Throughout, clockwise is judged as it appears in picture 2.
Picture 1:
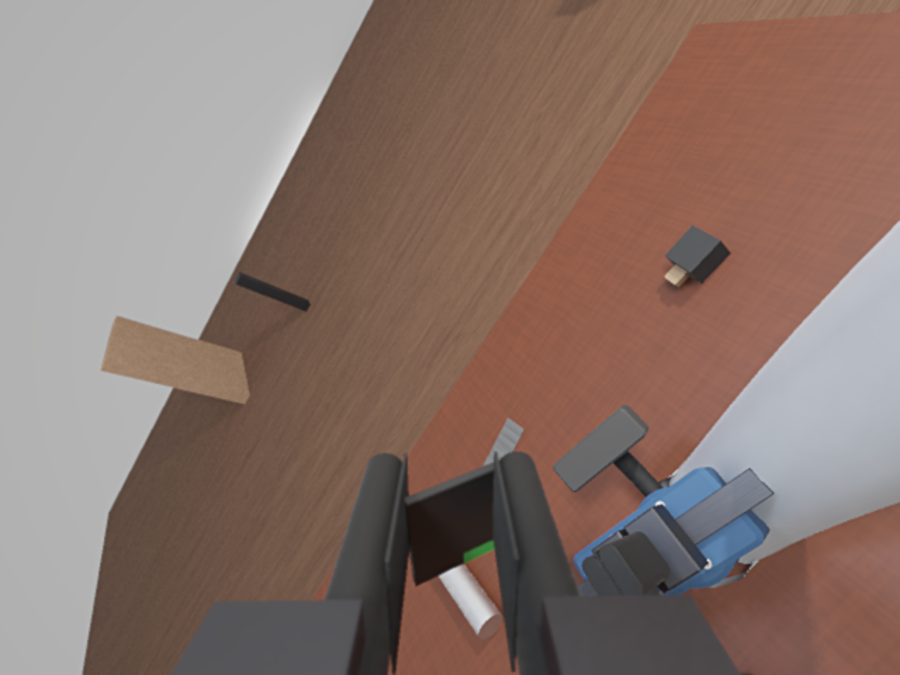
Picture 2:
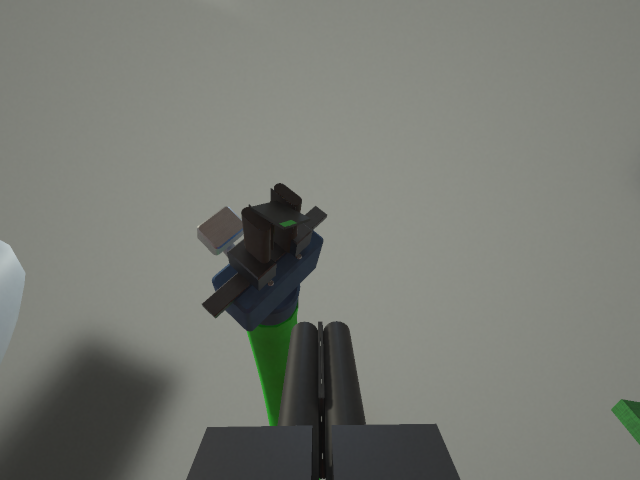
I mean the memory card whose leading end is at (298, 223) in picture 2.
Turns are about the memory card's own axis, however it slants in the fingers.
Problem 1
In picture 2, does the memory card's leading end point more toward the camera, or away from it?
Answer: toward
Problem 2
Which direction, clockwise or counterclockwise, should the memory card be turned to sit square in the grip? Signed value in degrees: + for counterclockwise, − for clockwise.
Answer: 25
